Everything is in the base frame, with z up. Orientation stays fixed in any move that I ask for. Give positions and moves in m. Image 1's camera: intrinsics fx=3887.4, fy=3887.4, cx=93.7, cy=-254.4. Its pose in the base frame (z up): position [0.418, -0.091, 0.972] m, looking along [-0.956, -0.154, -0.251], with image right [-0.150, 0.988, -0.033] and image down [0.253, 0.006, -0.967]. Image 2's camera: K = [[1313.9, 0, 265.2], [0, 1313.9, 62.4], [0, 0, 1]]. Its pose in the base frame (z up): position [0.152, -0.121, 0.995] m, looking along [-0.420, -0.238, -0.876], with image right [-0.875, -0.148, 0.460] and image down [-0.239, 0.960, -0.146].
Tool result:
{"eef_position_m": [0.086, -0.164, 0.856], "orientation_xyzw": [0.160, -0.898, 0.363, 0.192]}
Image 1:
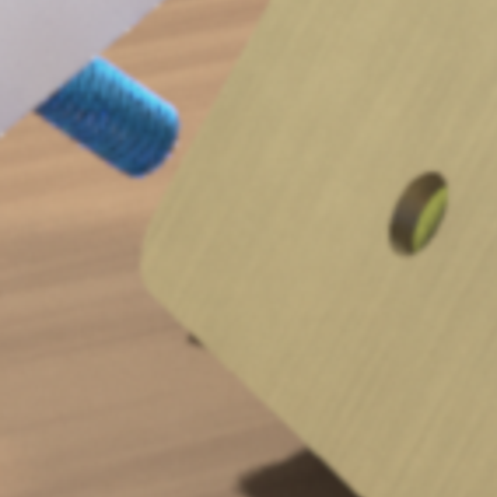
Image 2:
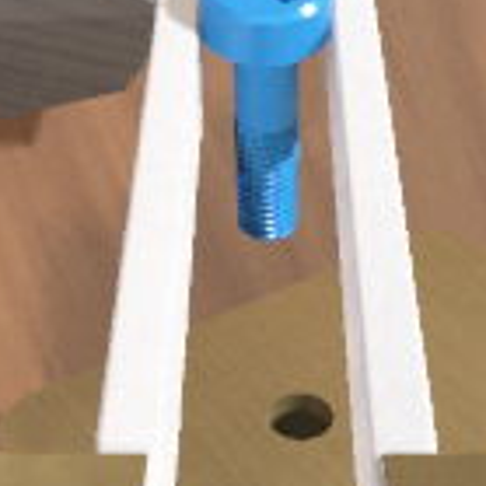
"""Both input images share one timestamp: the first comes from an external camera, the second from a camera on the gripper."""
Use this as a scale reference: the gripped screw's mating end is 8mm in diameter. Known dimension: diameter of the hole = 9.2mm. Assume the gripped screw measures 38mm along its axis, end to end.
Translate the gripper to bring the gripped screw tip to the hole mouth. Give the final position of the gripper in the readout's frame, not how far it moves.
[0.070, -0.140, 0.843]

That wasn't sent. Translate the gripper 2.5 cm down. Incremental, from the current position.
[0.000, 0.000, -0.025]

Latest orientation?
[0.160, -0.898, 0.363, 0.192]
